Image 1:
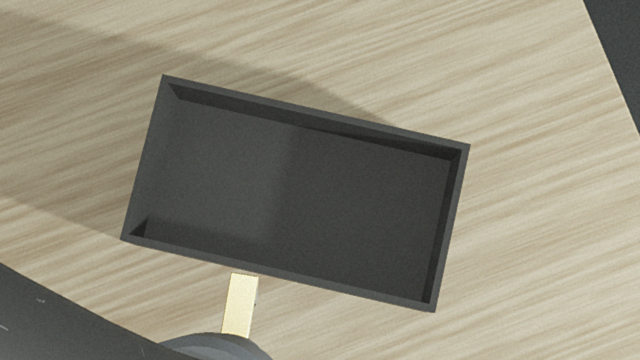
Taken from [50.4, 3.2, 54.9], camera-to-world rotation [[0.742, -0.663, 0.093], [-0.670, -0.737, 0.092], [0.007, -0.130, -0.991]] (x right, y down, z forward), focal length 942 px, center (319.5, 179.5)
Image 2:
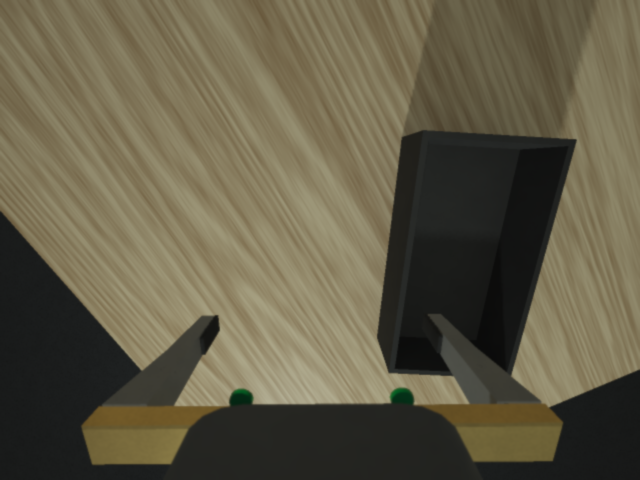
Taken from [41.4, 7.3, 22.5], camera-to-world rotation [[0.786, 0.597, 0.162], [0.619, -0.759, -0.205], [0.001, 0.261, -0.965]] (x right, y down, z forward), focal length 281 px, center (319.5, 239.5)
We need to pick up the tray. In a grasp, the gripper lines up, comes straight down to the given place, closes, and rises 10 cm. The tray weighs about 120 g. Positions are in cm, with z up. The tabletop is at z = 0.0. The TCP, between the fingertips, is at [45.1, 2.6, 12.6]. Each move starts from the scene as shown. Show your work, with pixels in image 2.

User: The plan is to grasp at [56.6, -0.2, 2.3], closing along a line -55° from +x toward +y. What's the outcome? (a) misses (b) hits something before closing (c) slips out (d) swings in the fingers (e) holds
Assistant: Open fingertips: [401, 393] and [415, 311]
Their height above the table: 2.3 cm
Way in: clear.
The fingers overlap it by 2.3 cm from their tips.
Width at the pads: 0.3 cm
Once gripped, the pads press on it head-on.
Weight: about 120 g
Center of mass: [452, 255], 8.8 cm horizontally from the middle of where it's gripped
The pads can hold that.
Answer: e

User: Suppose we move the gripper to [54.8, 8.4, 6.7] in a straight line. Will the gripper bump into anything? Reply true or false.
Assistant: Path of the gripper's tip: [321, 321] to [504, 290]
Height above the table: 12.6 cm to 6.7 cm
Nothing is in the way.
Answer: false

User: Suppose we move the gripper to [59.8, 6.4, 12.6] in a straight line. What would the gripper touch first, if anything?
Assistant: Path of the gripper's tip: [321, 321] to [628, 442]
Height above the table: 12.6 cm to 12.6 cm
Nothing is in the way.
Answer: Nothing
